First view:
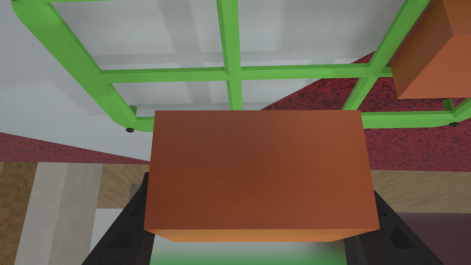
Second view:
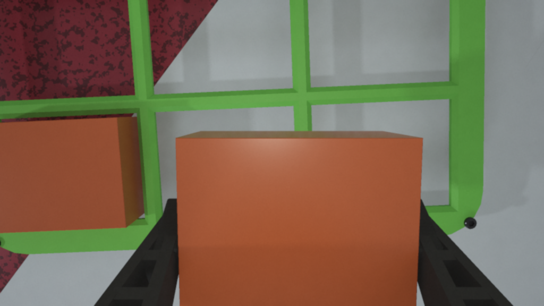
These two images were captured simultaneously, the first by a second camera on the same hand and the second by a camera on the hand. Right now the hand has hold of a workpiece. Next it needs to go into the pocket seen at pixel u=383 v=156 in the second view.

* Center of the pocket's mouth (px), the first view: (148, 45)
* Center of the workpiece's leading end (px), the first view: (253, 138)
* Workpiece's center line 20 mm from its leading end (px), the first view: (255, 201)
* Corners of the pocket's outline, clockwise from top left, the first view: (44, 7), (215, 1), (224, 74), (100, 77)
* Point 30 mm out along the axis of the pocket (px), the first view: (139, 115)
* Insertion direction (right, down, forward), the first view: [0.00, -0.92, 0.38]
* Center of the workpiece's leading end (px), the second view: (291, 199)
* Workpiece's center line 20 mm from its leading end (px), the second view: (295, 218)
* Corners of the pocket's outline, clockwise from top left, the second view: (311, 105), (453, 98), (453, 207), (315, 213)
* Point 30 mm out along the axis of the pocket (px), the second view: (410, 167)
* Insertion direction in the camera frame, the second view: [0.00, -0.10, 0.99]
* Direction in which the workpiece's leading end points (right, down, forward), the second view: [0.00, -0.10, 0.99]
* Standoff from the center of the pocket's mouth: 41.6 mm
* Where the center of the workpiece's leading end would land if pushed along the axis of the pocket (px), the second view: (285, 176)
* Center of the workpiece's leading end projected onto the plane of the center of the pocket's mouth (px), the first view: (250, 32)
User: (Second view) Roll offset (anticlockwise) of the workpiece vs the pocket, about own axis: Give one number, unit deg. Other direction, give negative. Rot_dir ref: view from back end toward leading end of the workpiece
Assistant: -2.5
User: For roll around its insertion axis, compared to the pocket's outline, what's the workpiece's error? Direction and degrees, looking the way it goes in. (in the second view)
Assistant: Clockwise 2.5°
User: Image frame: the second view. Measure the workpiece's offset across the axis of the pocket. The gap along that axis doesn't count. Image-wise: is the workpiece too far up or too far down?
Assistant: Too far down
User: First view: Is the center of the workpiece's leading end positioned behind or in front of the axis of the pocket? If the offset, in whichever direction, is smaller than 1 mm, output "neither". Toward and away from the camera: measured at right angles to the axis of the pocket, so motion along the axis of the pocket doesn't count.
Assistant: In front
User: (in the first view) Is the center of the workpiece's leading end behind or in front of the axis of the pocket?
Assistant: In front
